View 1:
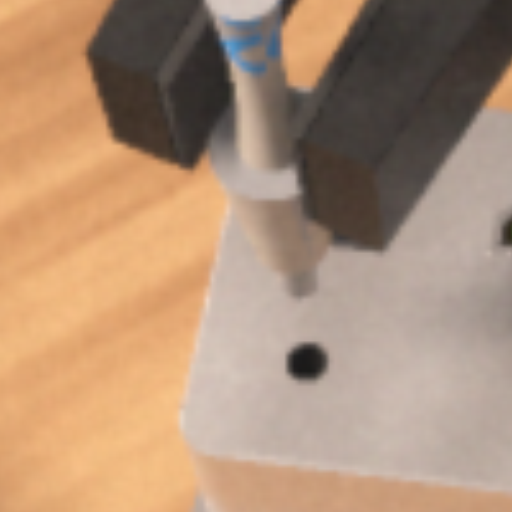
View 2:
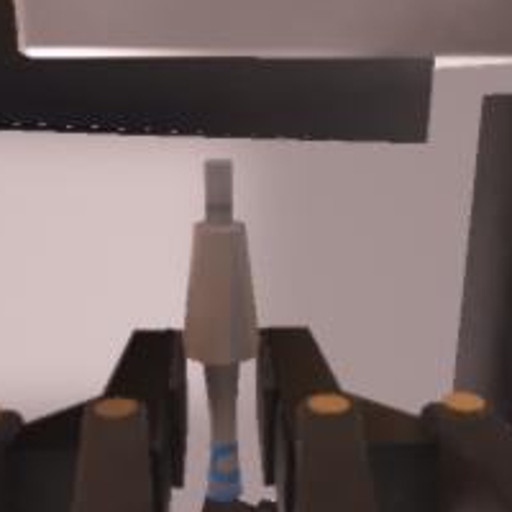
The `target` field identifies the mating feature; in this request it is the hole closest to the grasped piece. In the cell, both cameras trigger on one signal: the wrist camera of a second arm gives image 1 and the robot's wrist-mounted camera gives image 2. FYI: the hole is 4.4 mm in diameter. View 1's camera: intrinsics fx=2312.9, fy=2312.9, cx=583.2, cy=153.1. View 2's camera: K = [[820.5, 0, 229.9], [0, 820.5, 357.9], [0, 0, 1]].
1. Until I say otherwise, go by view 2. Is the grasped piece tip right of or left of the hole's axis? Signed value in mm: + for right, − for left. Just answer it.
-0.4
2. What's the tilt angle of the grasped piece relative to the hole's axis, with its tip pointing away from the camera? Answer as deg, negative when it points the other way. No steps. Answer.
0
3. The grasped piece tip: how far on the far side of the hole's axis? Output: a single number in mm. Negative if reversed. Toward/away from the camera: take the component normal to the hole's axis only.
-2.0
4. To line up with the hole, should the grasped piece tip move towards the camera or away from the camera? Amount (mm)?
2.0 mm away
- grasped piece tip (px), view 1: (300, 281)
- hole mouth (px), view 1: (307, 362)
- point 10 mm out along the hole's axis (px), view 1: (298, 319)
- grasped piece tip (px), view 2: (218, 160)
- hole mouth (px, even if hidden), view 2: (219, 43)
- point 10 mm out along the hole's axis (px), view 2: (220, 124)
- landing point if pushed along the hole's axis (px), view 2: (216, 44)
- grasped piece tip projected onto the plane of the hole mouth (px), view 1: (312, 344)
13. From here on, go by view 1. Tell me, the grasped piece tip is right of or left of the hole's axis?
right
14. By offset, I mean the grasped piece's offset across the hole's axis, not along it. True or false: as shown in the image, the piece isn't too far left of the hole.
True
